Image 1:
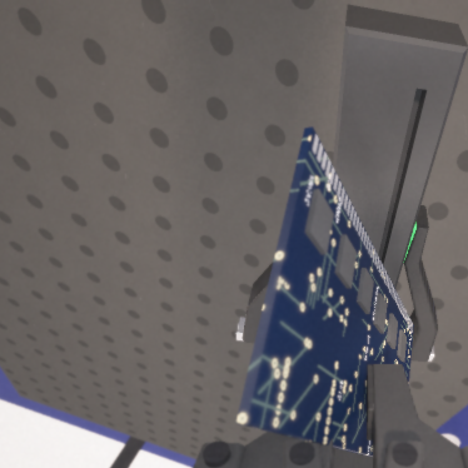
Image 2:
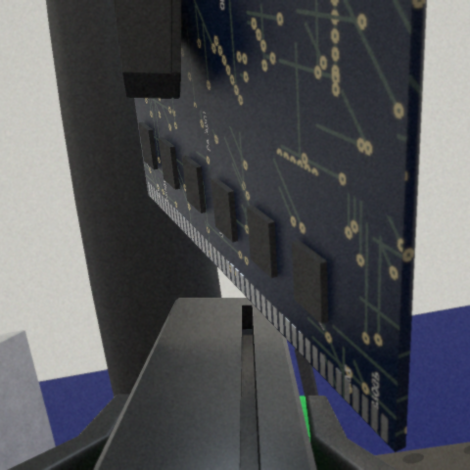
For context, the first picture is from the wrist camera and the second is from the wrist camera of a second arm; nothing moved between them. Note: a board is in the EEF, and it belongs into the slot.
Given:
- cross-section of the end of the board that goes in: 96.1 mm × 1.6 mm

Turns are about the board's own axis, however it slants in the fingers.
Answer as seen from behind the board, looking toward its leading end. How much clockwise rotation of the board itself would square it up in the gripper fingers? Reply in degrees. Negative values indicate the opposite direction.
18

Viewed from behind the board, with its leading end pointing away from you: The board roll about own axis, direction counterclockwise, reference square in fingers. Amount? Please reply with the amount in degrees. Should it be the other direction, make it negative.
18

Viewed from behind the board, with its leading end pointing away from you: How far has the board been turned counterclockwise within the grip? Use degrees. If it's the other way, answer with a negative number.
18

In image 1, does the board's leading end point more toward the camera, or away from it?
away
